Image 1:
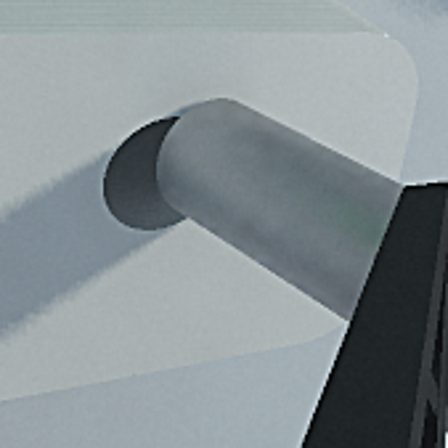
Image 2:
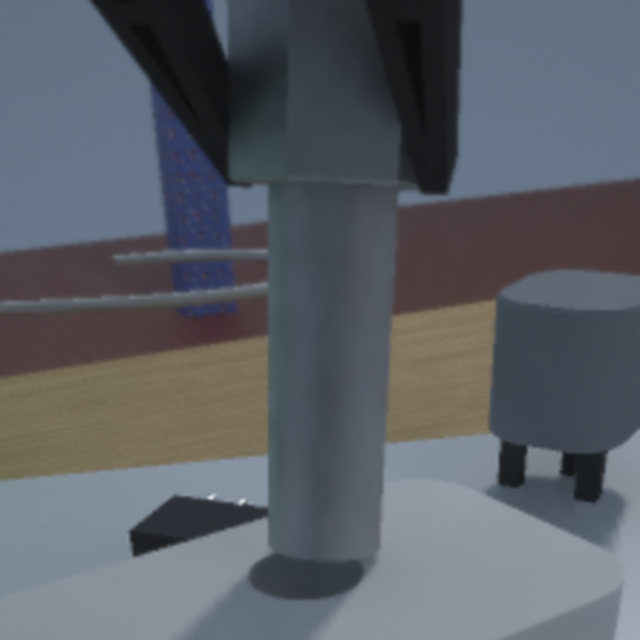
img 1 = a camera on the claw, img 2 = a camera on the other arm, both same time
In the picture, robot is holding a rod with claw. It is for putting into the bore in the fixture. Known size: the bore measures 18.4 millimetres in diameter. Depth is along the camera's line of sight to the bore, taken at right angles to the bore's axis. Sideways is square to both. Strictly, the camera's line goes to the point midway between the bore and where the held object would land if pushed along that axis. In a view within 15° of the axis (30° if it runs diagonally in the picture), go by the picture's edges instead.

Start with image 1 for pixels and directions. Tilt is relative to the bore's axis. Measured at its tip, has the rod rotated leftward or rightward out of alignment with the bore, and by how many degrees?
Leftward, 10°
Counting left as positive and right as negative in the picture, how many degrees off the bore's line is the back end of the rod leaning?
-10°
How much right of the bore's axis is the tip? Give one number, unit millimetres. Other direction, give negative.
+6
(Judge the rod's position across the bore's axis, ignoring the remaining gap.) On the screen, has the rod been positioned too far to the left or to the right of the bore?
It has been positioned too far to the right.
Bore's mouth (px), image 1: (164, 174)
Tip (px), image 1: (210, 156)
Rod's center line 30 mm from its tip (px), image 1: (337, 229)
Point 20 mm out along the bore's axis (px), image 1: (221, 240)
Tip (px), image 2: (324, 545)
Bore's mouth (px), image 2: (306, 573)
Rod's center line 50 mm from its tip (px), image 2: (333, 182)
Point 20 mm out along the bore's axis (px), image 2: (299, 446)
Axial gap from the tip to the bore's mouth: 2 mm
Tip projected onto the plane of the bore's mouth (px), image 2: (324, 556)
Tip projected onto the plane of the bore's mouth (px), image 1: (205, 151)
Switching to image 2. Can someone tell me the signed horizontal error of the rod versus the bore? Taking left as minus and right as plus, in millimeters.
+3 mm
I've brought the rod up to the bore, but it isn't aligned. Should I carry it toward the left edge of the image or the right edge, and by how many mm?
The left edge, 3 mm
